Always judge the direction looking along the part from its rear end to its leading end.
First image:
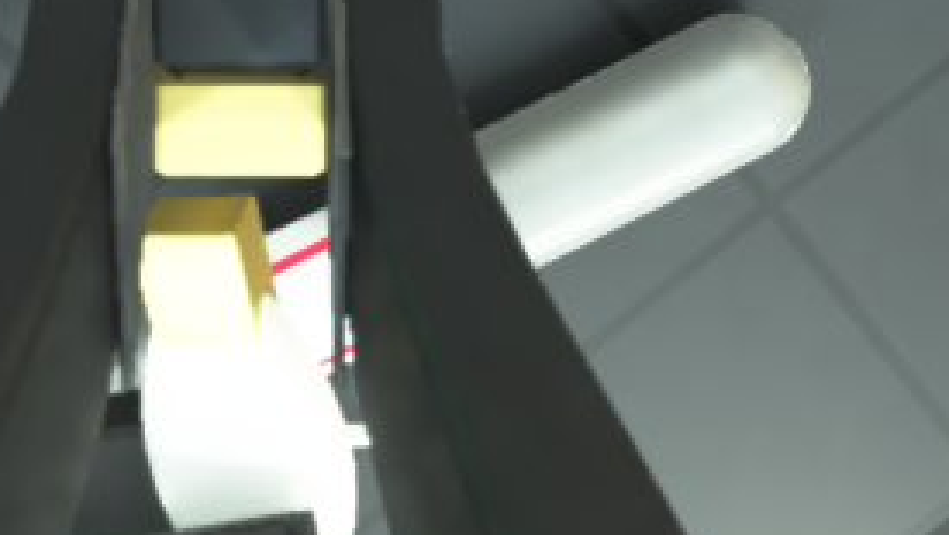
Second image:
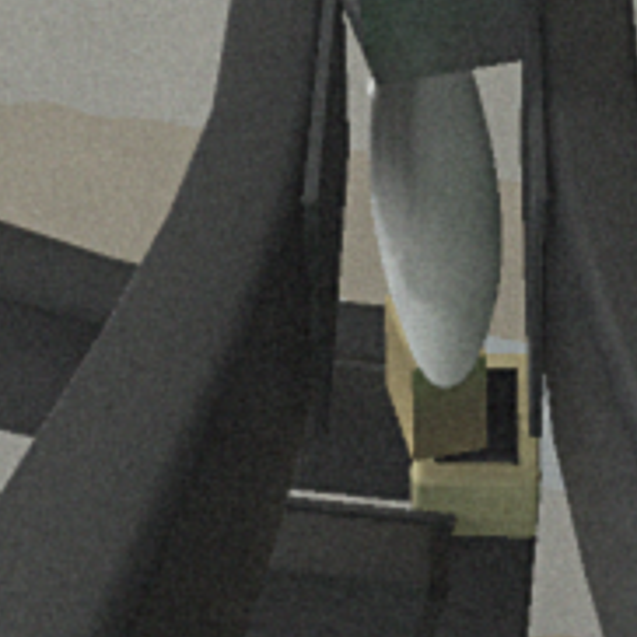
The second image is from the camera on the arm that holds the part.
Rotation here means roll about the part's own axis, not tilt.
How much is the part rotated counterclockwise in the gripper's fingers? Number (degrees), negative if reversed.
+16
